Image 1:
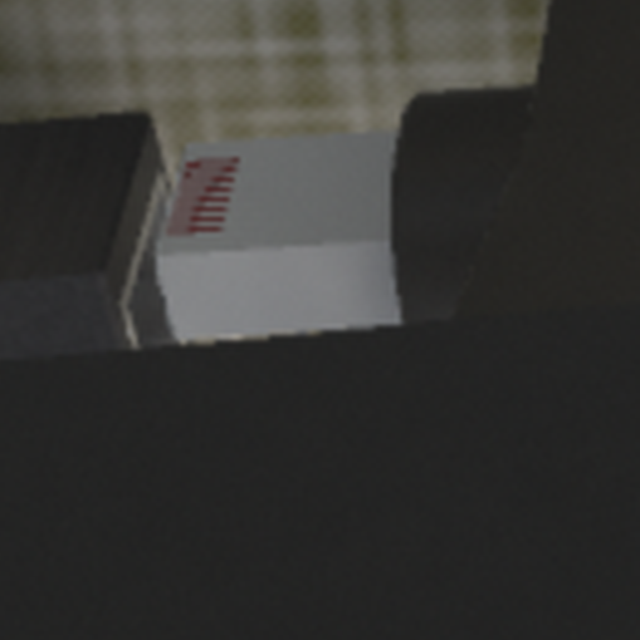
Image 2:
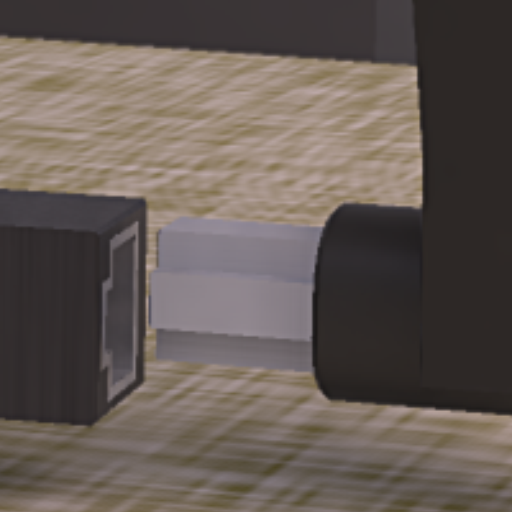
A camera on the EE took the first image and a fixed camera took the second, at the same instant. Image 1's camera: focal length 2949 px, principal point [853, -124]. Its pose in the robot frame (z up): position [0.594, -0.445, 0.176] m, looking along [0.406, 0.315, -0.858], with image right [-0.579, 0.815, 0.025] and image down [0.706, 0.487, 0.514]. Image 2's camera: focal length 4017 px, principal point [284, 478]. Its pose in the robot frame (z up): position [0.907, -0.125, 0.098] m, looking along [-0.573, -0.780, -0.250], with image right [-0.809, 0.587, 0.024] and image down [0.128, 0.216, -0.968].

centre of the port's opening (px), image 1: [156, 289]
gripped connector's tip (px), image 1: [177, 240]
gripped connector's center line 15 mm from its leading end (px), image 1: [412, 224]
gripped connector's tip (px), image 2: [166, 287]
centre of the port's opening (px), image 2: [122, 310]
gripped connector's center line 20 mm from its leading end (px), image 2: [388, 305]
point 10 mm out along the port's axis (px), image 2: [234, 318]
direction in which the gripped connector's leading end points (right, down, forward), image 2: [-0.97, -0.09, 0.25]
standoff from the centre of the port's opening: 2.7 mm
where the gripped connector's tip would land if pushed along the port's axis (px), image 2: [137, 285]
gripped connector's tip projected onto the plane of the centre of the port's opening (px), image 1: [136, 244]
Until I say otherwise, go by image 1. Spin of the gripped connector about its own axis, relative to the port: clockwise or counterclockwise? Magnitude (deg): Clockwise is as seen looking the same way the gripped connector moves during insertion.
0 degrees
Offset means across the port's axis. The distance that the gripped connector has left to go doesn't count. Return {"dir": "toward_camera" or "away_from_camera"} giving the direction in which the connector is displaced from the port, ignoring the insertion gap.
{"dir": "toward_camera"}
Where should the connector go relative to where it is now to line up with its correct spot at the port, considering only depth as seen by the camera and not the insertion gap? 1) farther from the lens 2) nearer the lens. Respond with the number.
1
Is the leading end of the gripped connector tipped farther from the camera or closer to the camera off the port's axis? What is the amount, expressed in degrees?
closer, 1 degree
